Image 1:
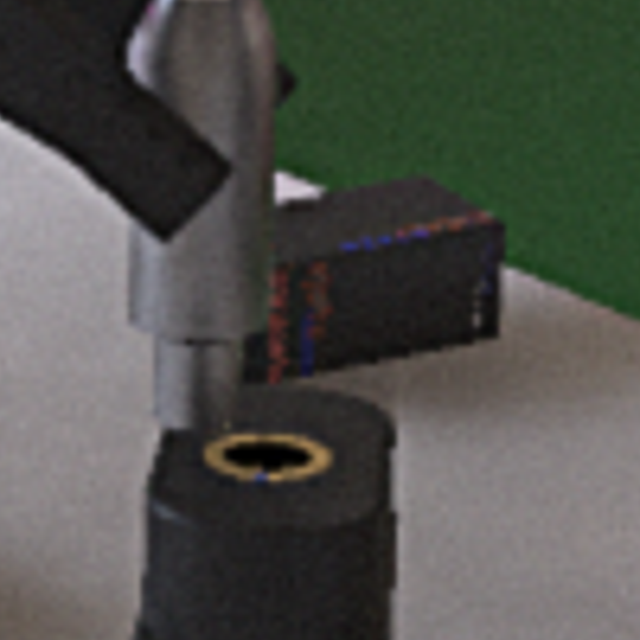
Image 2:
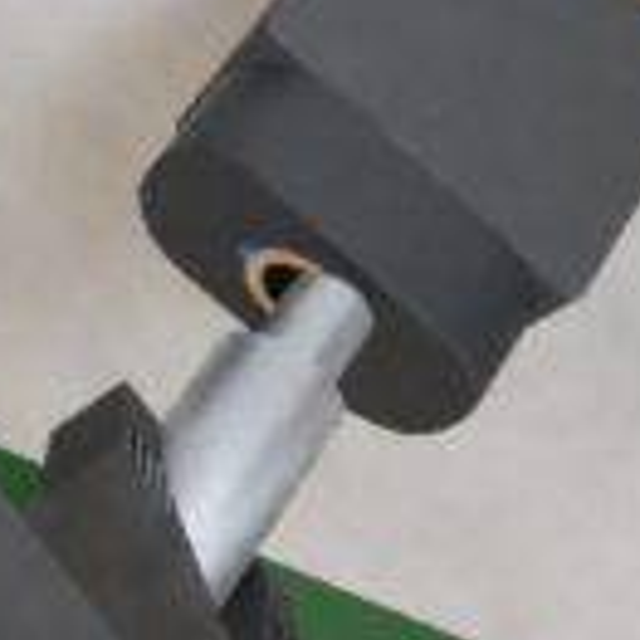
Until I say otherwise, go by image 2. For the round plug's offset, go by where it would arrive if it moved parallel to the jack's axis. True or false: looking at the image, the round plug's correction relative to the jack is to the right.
False

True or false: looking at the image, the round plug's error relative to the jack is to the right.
True

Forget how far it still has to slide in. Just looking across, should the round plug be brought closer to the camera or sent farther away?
farther away

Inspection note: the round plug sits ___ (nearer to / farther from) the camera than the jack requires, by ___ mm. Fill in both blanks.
Nearer to, 8.2 mm
